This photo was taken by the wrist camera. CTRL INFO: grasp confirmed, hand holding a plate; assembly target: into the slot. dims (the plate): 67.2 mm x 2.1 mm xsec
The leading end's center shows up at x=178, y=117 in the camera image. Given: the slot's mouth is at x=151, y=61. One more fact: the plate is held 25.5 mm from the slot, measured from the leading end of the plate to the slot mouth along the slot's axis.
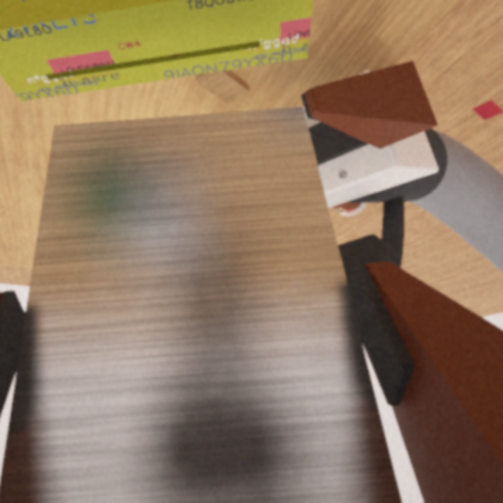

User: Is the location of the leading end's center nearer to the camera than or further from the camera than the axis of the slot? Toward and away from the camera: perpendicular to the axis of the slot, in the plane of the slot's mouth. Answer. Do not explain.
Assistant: nearer
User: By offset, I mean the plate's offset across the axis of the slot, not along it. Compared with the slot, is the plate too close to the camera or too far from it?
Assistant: Too close
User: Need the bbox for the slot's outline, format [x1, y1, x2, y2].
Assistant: [46, 40, 259, 79]
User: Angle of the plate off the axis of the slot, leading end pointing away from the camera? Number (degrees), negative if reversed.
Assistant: 0
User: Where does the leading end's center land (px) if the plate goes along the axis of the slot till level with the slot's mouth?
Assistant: x=175, y=51
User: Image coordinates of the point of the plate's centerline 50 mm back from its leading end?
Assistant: x=187, y=306
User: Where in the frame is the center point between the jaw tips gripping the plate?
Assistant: x=186, y=295
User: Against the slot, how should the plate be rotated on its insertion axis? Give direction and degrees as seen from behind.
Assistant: Anticlockwise 6°
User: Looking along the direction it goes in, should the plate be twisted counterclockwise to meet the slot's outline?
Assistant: Yes.
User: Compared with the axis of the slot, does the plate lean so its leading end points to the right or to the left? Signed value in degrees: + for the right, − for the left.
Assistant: 0
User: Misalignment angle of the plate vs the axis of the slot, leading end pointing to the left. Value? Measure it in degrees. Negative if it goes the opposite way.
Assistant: 0
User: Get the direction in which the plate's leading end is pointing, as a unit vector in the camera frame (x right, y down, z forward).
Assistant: [-0.06, -0.85, 0.53]
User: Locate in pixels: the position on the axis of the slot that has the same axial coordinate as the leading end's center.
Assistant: x=151, y=126
